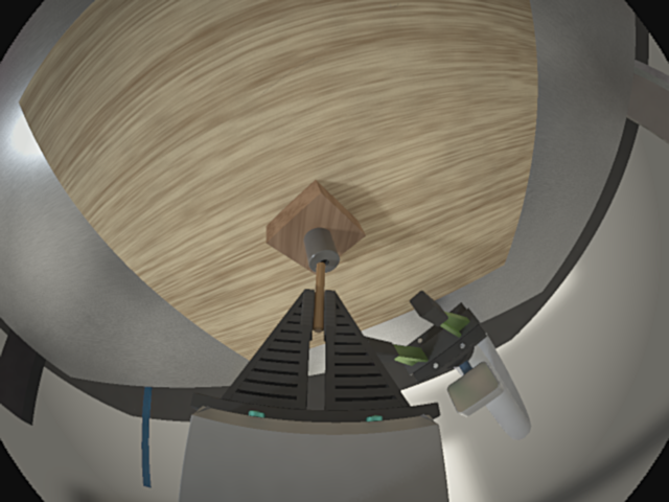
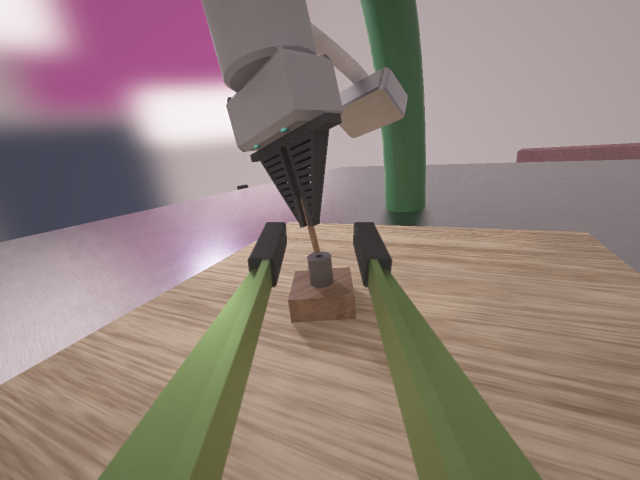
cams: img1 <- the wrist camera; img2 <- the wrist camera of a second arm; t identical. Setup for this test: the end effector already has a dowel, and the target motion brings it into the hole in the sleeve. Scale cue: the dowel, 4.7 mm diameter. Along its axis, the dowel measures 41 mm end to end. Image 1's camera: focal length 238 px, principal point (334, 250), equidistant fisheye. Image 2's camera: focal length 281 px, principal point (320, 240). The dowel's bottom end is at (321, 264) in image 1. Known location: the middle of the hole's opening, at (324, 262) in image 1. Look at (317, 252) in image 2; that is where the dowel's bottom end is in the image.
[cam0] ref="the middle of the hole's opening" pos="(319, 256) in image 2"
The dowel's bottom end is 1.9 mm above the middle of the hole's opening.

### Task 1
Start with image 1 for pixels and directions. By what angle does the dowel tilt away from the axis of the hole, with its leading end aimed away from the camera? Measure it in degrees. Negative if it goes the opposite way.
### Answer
4.1
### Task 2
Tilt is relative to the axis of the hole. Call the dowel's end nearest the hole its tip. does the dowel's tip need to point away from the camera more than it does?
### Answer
no
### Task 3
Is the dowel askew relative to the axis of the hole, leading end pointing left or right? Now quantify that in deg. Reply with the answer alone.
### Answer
right, 12.2°
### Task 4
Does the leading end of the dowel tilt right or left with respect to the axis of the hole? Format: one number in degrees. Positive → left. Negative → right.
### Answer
-12.2
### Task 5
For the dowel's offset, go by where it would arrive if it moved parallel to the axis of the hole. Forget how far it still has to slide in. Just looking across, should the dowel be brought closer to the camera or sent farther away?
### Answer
farther away
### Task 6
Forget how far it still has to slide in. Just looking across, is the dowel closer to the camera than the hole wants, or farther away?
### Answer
closer
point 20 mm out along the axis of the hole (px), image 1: (332, 290)
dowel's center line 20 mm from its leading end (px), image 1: (319, 293)
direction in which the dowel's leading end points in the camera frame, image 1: [-0.01, -0.64, 0.77]
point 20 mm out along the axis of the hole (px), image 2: (316, 229)
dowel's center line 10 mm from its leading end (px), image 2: (313, 239)
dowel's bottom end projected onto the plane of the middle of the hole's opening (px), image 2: (317, 254)
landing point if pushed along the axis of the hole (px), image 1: (320, 262)
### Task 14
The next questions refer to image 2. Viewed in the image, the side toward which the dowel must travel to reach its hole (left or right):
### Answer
Right
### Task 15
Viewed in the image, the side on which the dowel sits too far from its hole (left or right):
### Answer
Left
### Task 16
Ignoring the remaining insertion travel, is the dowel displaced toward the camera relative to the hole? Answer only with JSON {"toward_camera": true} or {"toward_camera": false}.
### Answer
{"toward_camera": false}
